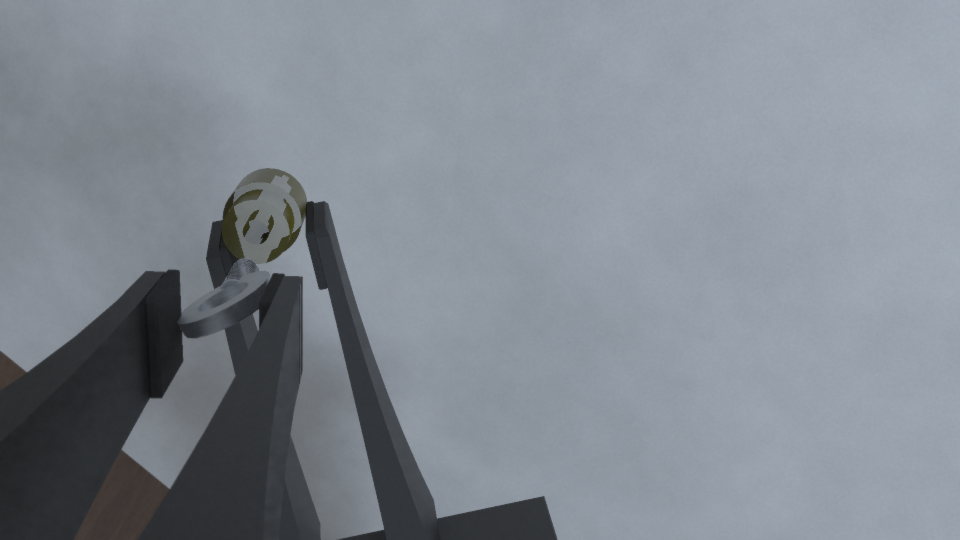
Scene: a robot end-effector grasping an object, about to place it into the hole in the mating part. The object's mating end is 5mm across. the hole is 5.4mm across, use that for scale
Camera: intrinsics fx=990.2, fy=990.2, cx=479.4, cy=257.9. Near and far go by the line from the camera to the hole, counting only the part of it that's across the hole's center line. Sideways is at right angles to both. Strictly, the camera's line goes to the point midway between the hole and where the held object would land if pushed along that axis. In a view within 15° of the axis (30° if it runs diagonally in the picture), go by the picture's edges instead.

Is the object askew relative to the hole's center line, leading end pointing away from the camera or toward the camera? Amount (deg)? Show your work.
If it were straight, the object would be seen about 20° from end-on
It's seen about 21° from end-on
Its tail end leans 21 - 20 = 1° away from the camera, so its leading end points toward the camera
So: 1 deg toward

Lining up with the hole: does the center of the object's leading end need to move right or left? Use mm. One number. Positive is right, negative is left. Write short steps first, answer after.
Leading end at [246, 270], hole at [255, 232]
Gap along the axis ≈ 27.2 mm
Pushed straight in, it lands at [265, 229]
Its miss has a component of 8.0 px right
Scale that way ≈ 4.88 px/mm
Offset = 8.0 / 4.88 = 1.6 mm
So: -1.6

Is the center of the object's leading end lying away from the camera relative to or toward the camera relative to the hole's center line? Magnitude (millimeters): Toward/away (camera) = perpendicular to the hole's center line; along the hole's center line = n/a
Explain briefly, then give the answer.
Leading end at [246, 270], hole at [255, 232]
Gap along the axis ≈ 27.2 mm
Pushed straight in, it lands at [265, 229]
Its miss has a component of 6.7 px toward the camera
Scale that way ≈ 4.55 px/mm
Offset = 6.7 / 4.55 = 1.5 mm
So: 1.5 mm toward

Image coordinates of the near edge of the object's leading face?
[251, 259]

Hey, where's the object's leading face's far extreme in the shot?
[240, 281]

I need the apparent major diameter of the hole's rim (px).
26

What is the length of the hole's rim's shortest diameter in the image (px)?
24

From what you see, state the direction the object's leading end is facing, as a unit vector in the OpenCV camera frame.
[-0.05, -0.31, 0.95]
